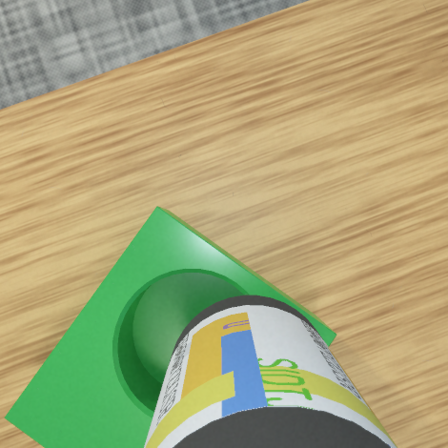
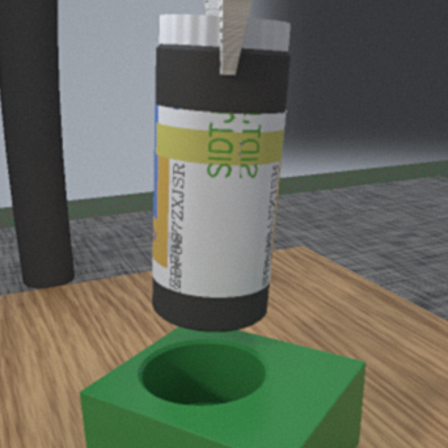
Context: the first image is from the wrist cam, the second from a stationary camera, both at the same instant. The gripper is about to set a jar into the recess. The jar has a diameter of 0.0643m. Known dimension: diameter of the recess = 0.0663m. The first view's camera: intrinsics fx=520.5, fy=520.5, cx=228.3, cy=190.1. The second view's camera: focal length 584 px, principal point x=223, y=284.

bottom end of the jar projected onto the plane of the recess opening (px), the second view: x=210, y=346
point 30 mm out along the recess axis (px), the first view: x=186, y=365
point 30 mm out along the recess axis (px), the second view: x=202, y=318
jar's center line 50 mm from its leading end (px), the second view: x=214, y=221
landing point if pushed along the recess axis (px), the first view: x=246, y=358
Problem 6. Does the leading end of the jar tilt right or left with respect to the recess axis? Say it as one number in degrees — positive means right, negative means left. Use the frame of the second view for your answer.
-4
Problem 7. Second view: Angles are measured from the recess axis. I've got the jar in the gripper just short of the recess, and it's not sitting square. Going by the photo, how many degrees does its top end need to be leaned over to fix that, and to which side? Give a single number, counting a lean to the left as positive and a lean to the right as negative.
4°
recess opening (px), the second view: x=203, y=368
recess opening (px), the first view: x=191, y=347
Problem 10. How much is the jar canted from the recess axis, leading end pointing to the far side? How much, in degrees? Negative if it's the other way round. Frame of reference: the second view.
0
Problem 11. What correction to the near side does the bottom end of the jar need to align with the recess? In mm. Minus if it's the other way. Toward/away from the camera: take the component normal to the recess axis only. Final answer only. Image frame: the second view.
24.9
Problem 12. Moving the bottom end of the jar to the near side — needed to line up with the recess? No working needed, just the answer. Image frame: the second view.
yes
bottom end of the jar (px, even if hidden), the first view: x=249, y=374
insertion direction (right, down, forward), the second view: [0.02, 0.93, 0.37]
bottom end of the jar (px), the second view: x=209, y=308
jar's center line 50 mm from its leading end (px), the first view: x=258, y=431
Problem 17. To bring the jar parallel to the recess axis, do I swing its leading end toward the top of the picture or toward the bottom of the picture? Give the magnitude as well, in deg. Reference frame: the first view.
down, 4°
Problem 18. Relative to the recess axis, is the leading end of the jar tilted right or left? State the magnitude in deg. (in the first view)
0°
